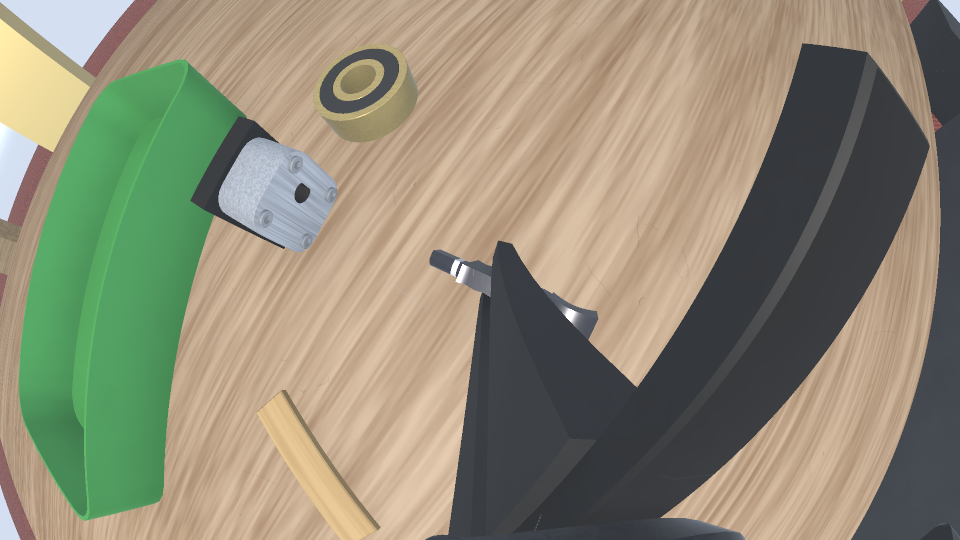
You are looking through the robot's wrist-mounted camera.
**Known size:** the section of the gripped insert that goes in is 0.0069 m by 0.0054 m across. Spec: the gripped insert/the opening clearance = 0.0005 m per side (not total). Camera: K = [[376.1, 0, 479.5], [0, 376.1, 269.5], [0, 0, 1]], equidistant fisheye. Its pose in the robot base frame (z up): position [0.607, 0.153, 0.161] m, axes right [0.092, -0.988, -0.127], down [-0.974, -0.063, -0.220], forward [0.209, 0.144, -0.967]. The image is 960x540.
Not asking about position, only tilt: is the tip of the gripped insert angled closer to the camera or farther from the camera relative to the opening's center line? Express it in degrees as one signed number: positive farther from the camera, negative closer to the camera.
0.0

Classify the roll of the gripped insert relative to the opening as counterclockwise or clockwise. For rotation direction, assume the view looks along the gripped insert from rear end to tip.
counterclockwise

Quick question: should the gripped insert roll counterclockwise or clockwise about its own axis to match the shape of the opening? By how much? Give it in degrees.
19.6 degrees clockwise

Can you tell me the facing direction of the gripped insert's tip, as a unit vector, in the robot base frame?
[0.35, 0.94, 0.00]

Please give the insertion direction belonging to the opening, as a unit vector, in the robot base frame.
[0.35, 0.94, 0.00]

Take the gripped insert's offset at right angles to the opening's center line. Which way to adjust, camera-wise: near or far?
Near.

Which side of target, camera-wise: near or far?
Far.
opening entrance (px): [302, 192]
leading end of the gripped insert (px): [434, 255]
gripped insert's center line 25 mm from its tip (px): [506, 287]
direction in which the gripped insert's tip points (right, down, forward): [-0.89, -0.40, 0.21]
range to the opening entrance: 13.9 cm
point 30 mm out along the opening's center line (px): [366, 220]
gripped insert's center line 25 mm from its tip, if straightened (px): [506, 287]
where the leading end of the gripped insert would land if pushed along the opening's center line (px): [315, 201]
